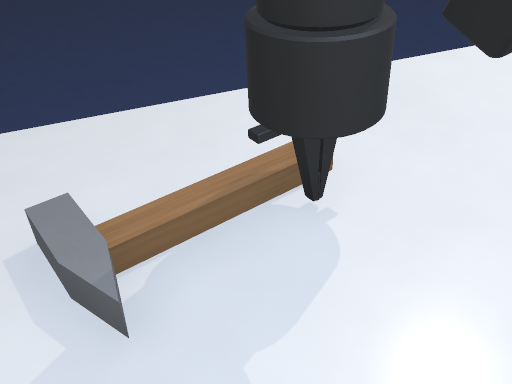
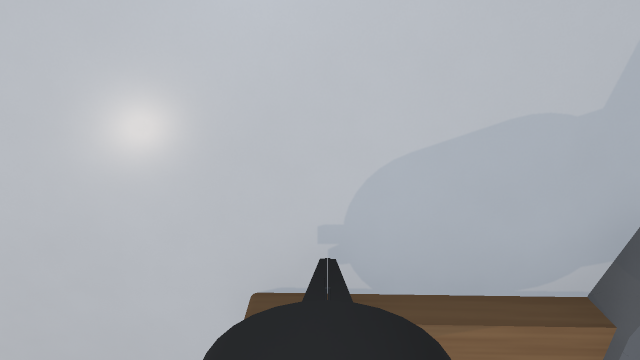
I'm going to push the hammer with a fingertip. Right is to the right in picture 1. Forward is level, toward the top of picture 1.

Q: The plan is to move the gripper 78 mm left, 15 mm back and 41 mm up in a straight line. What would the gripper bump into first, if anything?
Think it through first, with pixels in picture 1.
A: Path of the gripper's tip: [313, 197] to [183, 160]
Height above the table: 5 mm to 46 mm
Nothing is in the way.
Answer: Nothing
